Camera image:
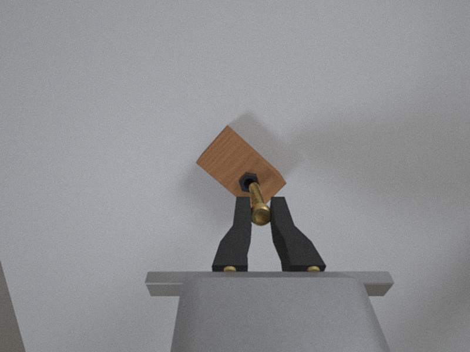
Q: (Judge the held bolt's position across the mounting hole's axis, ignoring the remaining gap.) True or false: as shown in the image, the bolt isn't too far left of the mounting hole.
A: True
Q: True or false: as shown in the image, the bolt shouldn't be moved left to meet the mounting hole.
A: False
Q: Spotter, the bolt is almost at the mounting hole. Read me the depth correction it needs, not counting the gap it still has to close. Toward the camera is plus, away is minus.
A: +2.3 mm
